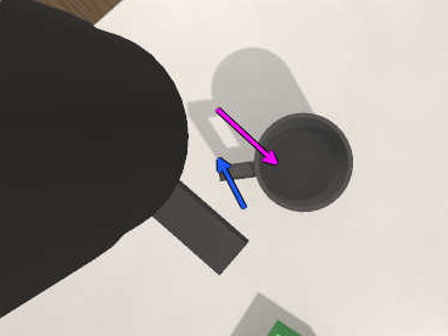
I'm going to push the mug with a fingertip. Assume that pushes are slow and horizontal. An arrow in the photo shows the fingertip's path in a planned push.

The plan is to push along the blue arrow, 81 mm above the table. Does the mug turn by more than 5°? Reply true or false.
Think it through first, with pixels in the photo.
The push goes from (243, 206) to (219, 160).
In the photo, it goes mostly up.
The center of mass is at (292, 165).
The push's line passes left of the center of mass.
Pushing up, left of the center of mass, turns it clockwise.
Answer: true
